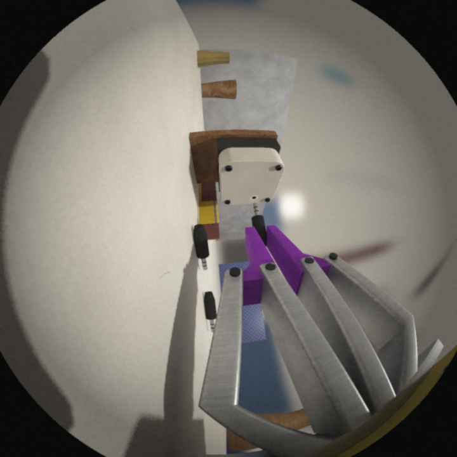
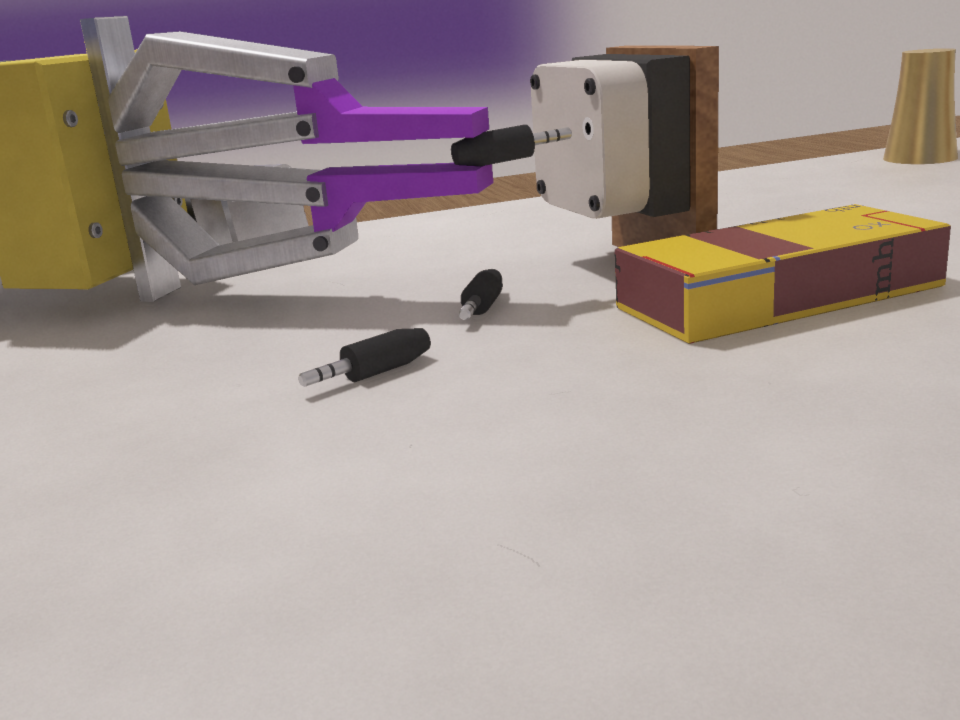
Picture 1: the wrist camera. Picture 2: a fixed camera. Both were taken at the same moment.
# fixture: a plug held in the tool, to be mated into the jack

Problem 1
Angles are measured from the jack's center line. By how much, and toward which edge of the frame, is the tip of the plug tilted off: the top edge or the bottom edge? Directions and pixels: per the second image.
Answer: 2° toward the top edge
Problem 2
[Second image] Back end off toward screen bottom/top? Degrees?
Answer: Toward screen bottom, 2°
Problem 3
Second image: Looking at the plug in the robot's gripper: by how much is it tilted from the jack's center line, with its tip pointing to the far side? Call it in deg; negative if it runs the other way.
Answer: 0
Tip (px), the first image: (254, 203)
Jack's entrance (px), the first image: (254, 197)
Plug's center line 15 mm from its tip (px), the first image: (257, 219)
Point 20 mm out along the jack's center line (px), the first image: (258, 218)
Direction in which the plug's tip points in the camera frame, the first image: [-0.06, -0.89, 0.46]
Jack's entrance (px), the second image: (588, 128)
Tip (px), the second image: (570, 132)
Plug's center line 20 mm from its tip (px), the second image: (509, 144)
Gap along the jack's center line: 6.0 mm
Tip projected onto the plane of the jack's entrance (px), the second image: (587, 130)
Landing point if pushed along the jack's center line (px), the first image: (253, 197)
